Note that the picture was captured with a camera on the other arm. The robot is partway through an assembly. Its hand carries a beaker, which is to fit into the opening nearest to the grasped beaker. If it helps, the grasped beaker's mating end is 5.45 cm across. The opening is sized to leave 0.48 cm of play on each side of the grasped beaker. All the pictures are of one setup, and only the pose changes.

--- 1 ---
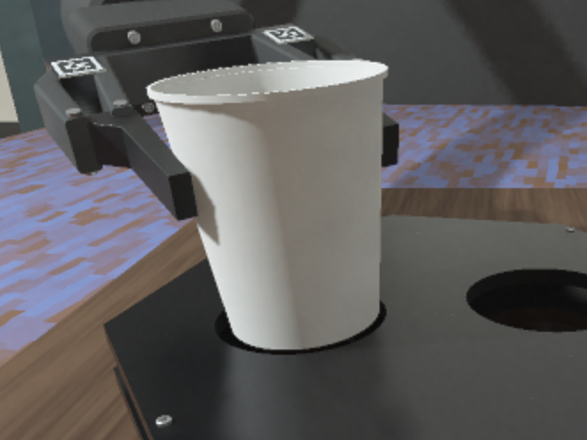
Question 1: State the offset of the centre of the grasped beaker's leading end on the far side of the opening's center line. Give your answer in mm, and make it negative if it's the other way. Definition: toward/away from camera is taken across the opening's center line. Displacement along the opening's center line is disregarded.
-4
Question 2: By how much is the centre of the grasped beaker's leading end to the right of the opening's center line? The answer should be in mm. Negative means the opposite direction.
2
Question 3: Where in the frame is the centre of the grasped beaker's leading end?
(306, 314)
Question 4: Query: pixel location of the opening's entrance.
(302, 315)
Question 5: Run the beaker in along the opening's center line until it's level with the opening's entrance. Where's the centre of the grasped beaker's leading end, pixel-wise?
(306, 319)
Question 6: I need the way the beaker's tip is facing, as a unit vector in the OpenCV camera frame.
[0.06, 0.89, 0.45]

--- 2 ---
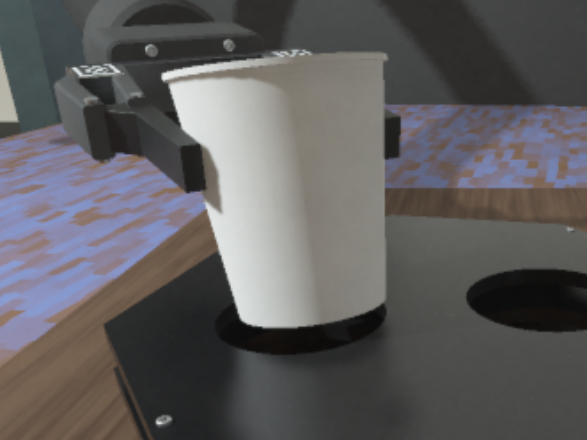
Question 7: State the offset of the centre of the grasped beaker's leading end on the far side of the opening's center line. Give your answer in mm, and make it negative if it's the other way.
-1
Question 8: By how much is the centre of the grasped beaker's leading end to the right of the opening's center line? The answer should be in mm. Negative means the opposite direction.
5
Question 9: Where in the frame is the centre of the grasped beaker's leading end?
(313, 304)
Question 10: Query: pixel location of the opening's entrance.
(302, 315)
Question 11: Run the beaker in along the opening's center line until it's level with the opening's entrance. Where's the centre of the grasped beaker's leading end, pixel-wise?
(314, 315)
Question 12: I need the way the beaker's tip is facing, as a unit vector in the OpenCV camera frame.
[0.10, 0.95, 0.30]

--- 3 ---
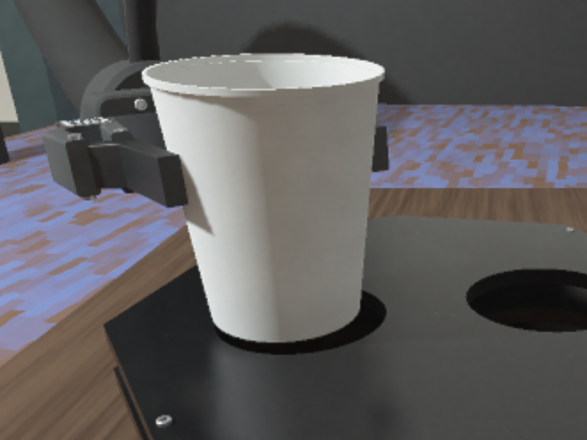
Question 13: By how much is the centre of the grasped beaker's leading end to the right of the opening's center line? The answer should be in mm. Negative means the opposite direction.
-5
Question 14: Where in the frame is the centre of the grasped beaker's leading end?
(287, 307)
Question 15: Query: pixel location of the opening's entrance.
(302, 315)
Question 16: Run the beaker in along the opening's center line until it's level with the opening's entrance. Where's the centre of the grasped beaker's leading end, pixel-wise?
(288, 316)
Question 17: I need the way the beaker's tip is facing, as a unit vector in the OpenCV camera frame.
[-0.02, 0.88, 0.47]
